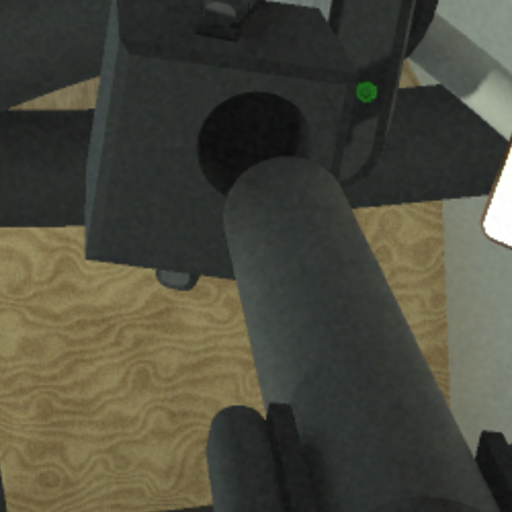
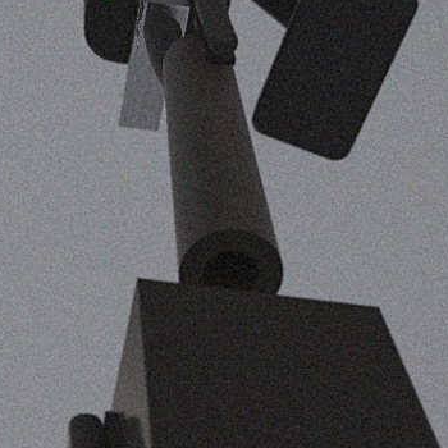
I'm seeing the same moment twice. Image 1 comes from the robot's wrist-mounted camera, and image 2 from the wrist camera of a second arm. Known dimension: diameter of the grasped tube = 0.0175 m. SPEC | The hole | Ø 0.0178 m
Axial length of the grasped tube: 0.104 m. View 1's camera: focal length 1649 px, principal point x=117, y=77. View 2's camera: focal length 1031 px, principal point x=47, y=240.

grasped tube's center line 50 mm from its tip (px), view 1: x=332, y=349
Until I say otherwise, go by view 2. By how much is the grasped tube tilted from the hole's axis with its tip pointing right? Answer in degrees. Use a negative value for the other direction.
-2
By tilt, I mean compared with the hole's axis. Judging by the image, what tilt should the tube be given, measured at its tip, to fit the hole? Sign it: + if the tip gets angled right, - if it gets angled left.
2°
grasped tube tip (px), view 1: x=285, y=216
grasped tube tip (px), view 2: x=230, y=275
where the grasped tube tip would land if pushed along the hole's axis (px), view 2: x=246, y=345
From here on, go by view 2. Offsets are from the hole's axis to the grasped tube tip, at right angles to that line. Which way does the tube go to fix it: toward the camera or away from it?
Away from the camera, 4.2 mm.
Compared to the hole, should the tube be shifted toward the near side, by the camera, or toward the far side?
Toward the far side, 4.2 mm.
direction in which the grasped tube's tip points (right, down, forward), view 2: [-0.07, 0.49, -0.87]
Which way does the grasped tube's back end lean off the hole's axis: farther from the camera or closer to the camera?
farther
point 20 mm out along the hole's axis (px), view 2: x=247, y=291
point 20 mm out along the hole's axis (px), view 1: x=269, y=190
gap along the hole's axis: 19.7 mm
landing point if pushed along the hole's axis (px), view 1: x=270, y=172
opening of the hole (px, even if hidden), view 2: x=264, y=363
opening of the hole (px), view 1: x=255, y=148
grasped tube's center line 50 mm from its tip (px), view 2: x=210, y=152
